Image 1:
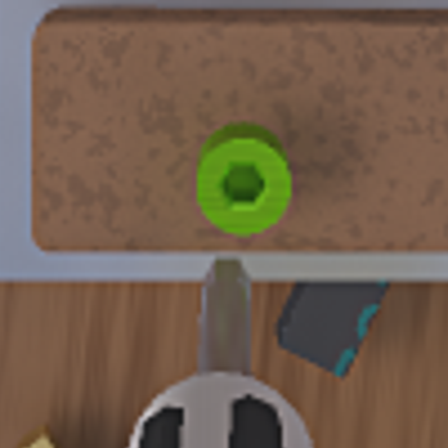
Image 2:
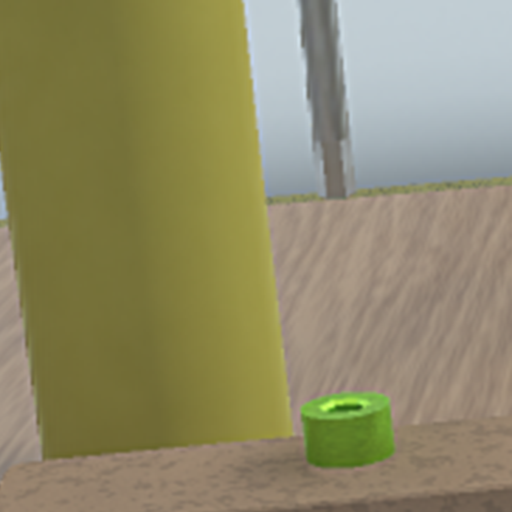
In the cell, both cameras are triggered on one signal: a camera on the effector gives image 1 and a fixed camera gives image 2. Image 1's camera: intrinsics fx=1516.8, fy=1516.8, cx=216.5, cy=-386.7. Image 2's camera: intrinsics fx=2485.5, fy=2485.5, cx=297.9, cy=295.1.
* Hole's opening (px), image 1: (243, 186)
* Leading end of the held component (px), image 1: (226, 278)
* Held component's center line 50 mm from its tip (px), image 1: (221, 440)
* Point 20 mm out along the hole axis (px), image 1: (245, 233)
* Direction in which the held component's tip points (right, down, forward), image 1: [0.02, 0.10, 0.99]
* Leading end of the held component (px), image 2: (337, 195)
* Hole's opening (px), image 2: (344, 405)
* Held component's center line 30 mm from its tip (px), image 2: (318, 16)
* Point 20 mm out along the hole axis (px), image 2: (331, 290)
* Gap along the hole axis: 35.7 mm
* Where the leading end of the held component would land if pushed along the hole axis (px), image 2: (360, 403)
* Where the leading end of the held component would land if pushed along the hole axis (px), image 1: (226, 187)
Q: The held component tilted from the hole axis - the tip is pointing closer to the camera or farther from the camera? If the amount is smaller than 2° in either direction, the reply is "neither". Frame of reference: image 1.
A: Farther
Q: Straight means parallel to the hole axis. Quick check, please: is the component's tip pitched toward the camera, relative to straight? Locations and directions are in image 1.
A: No
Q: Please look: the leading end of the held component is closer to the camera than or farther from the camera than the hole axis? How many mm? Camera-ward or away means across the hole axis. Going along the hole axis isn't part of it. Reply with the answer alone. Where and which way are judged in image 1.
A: Farther, 0.1 mm
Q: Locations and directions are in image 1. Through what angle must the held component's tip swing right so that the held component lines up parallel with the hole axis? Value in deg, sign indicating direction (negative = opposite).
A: -0.6
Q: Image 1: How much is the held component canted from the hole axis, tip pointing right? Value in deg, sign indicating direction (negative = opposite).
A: 0.6
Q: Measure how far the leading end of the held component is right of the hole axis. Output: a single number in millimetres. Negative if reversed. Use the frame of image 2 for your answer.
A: 2.7
